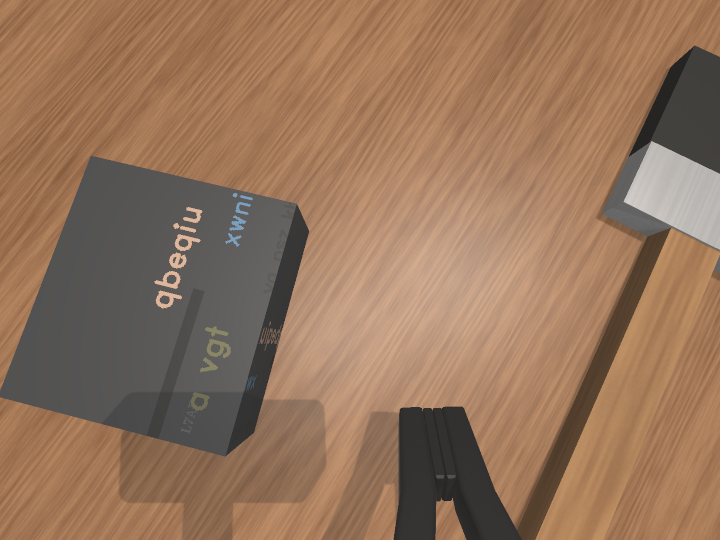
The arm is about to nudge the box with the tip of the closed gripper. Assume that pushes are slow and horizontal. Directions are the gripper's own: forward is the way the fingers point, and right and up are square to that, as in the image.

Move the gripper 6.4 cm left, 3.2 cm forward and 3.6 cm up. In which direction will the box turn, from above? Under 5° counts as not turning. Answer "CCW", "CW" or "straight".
CCW

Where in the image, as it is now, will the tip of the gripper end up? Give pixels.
(215, 258)

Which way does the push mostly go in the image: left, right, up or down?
left

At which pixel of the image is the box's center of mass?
(176, 301)

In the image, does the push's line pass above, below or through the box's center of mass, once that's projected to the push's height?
Above it

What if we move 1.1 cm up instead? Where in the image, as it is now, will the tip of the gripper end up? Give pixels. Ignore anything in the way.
(433, 392)
